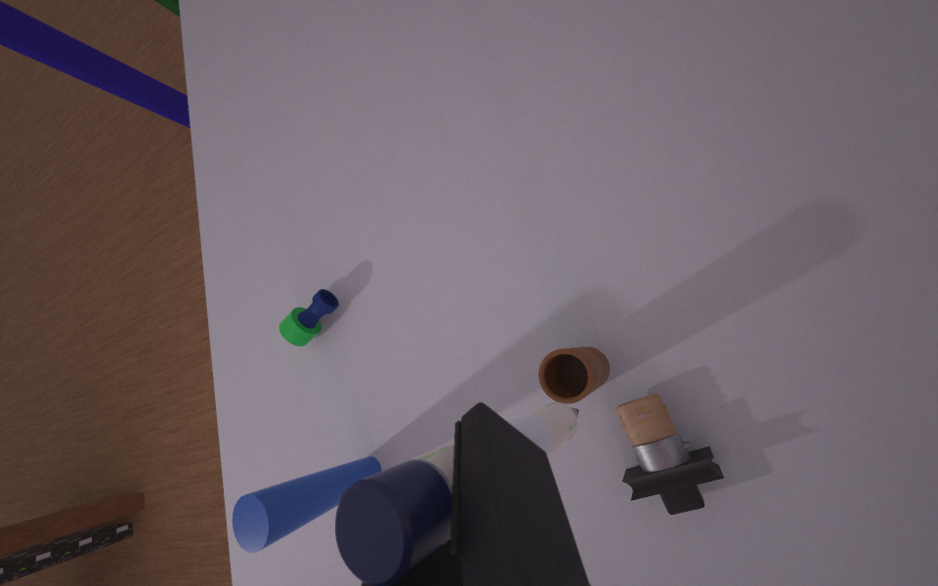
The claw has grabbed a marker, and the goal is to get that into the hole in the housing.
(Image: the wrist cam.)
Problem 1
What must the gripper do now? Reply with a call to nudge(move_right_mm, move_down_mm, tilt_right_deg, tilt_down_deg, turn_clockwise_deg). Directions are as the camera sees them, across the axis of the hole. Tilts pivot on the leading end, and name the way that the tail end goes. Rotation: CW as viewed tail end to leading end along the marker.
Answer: nudge(-8.6, -14.6, 1, 1, 0)

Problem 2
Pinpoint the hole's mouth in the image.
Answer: (565, 376)

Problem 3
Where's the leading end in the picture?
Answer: (577, 410)

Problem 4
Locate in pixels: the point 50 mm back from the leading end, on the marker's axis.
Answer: (546, 429)

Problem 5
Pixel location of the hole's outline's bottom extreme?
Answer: (565, 398)

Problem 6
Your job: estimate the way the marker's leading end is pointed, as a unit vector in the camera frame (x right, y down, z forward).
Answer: [0.47, 0.11, 0.88]

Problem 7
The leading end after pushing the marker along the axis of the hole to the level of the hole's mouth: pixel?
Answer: (582, 406)

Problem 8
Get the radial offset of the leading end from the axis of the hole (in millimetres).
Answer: 17 mm
